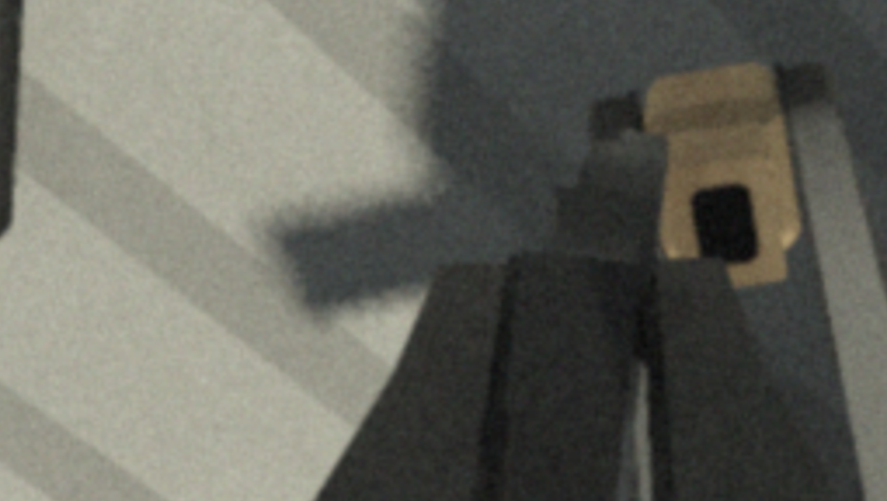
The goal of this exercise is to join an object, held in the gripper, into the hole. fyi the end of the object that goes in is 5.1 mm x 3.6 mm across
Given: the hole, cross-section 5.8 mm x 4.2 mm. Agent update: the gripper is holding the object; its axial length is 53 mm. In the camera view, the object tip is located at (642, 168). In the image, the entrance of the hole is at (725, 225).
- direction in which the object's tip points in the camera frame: [0.08, -0.02, 1.00]
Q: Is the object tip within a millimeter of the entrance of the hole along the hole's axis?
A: yes
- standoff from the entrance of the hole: 0.4 mm
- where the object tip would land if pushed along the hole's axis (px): (642, 166)
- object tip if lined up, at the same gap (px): (725, 227)
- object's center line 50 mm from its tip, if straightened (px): (623, 454)
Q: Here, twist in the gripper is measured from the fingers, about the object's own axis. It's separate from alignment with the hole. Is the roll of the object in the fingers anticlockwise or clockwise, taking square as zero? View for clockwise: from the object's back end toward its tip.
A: clockwise
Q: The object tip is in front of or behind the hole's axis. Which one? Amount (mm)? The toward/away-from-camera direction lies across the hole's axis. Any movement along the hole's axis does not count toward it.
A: in front, 4.2 mm
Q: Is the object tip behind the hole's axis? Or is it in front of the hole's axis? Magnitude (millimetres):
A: in front, 4.2 mm
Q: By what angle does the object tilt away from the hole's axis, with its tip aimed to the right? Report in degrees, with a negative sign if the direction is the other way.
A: 3
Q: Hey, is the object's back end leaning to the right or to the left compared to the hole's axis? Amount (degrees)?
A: left, 3 deg
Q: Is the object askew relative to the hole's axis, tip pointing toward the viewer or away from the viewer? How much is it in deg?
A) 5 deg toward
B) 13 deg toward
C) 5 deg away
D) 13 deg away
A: C
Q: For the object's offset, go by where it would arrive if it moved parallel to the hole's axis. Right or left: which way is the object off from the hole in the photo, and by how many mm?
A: Left, 5.8 mm
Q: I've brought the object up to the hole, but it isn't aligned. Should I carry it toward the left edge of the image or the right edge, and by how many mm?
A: The right edge, 5.8 mm
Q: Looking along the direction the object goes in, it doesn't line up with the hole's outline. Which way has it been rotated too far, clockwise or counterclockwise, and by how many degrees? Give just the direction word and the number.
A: clockwise 15
